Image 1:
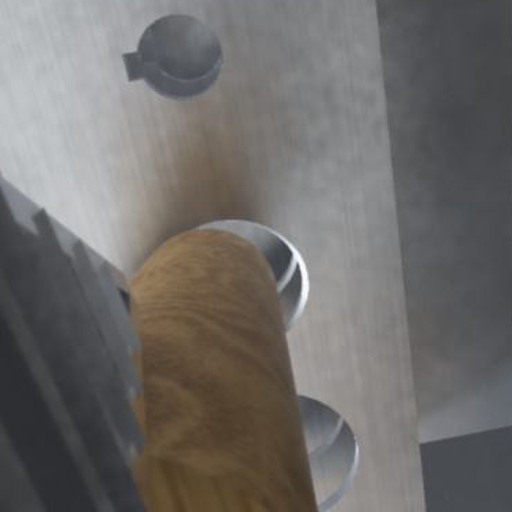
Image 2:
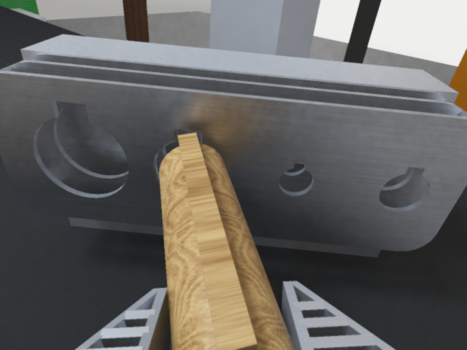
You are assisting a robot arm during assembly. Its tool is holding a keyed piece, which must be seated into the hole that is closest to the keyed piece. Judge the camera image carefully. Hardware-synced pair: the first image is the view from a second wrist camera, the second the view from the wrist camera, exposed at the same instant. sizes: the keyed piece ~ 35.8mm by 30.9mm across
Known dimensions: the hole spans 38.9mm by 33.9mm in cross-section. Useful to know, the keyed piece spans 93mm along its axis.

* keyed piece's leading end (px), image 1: (207, 298)
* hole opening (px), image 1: (231, 290)
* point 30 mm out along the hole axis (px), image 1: (233, 375)
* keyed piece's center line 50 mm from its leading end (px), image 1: (180, 396)
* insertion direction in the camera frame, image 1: [-0.09, -0.35, 0.93]
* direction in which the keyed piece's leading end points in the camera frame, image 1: [-0.04, -0.06, 1.00]
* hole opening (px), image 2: (188, 171)
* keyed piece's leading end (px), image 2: (192, 171)
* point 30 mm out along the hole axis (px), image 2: (175, 210)
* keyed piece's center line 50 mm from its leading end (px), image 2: (210, 252)
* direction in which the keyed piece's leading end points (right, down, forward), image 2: [-0.23, -0.57, 0.79]
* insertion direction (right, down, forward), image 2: [0.06, -0.56, 0.83]
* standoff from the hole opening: 6.9 mm
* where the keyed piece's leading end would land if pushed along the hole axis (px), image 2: (195, 164)
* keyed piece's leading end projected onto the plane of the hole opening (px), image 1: (208, 282)

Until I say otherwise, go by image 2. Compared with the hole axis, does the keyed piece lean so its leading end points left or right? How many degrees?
left, 17°

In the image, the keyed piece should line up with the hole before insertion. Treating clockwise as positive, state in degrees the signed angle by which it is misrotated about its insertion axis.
-7°

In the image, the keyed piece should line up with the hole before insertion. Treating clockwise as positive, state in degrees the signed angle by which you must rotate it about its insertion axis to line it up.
+7°

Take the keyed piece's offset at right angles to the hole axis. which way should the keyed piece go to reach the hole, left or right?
left

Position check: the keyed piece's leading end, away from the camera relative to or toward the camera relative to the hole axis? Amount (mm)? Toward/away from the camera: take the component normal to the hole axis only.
toward, 5.4 mm

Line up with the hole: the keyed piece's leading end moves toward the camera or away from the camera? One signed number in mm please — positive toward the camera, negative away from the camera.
-5.4
